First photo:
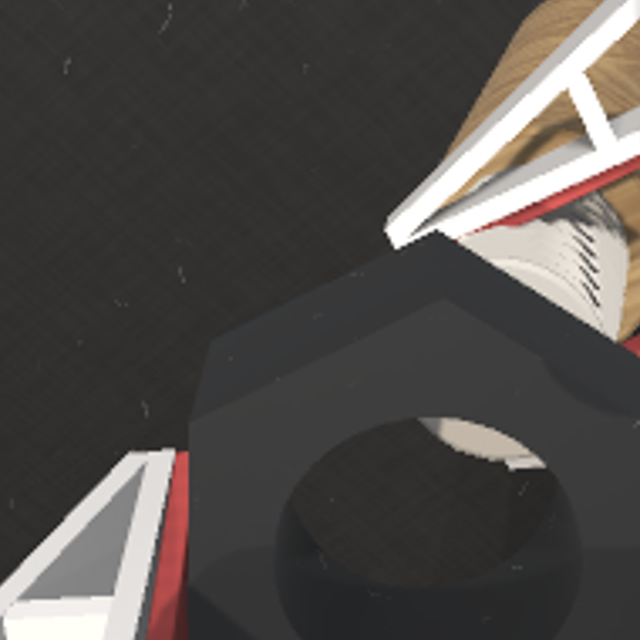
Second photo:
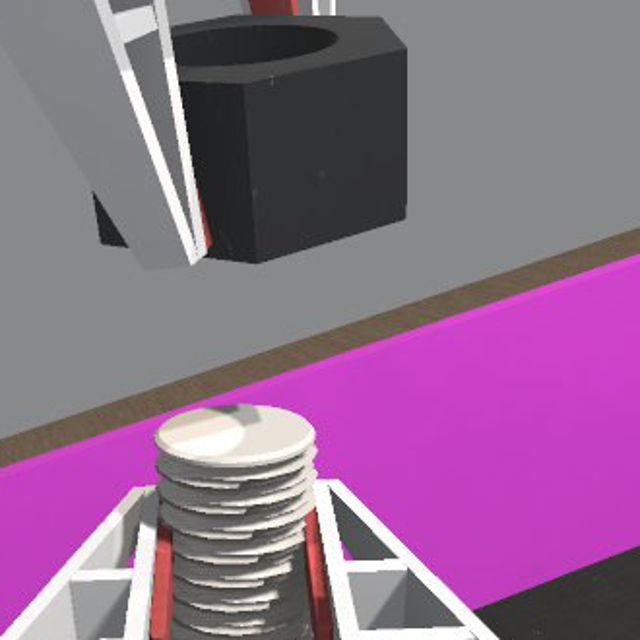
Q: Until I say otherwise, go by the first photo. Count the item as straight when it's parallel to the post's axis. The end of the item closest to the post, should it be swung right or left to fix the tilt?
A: It should be swung right.
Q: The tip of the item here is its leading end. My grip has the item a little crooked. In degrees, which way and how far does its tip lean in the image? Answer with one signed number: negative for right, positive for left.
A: 9°
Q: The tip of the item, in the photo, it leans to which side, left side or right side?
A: left
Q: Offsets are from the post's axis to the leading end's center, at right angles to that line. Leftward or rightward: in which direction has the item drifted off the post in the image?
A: Leftward
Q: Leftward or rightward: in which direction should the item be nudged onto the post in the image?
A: Rightward
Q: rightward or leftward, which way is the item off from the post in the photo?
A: leftward
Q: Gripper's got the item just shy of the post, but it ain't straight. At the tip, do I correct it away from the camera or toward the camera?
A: Toward
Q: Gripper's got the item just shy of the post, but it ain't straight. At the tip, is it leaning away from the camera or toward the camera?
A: Away
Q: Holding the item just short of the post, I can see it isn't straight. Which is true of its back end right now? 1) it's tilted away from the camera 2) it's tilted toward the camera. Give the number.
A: 2
